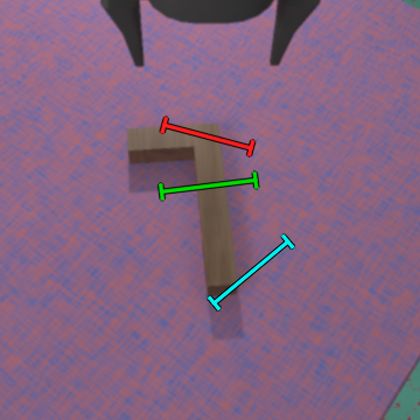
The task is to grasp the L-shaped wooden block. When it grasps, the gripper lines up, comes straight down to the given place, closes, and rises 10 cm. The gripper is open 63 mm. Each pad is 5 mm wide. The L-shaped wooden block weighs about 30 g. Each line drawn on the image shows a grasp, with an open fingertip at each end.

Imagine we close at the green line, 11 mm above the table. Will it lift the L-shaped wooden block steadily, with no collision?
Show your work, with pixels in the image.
Open fingertips: (161, 191) and (255, 180)
Way in: clear.
The fingers overlap it by 6 mm from their tips.
Width at the pads: 17 mm
Once gripped, the pads press on it head-on.
Weight: about 30 g
Center of mass: (198, 188), 8 mm horizontally from the middle of where it's gripped
The pads can hold that.
Answer: Yes
